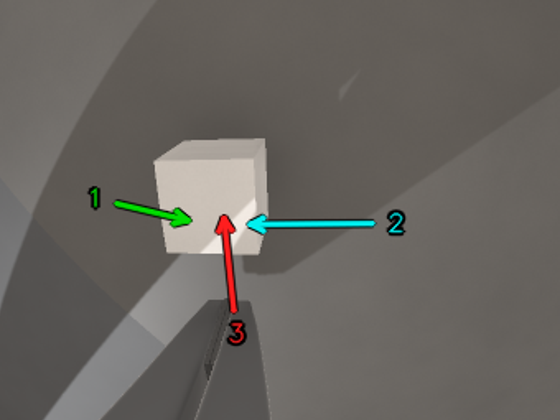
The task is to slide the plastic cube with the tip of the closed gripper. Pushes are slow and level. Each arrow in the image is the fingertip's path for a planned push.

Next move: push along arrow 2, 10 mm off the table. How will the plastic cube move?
It slides, and turns clockwise by about 35° (seen from above).
